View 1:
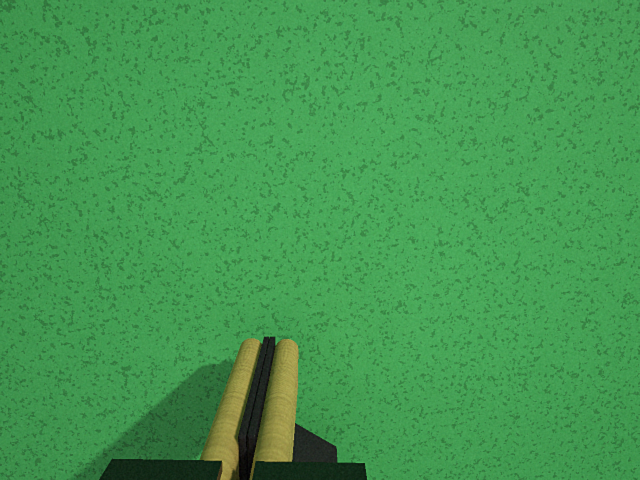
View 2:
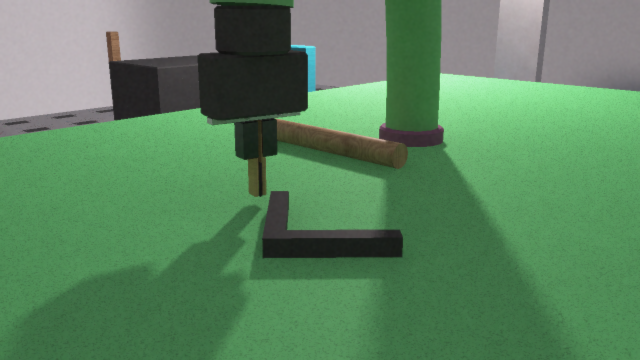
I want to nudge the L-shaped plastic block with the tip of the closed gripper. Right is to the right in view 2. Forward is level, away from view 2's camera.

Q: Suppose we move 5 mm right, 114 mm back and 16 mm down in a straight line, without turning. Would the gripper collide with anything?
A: Yes.
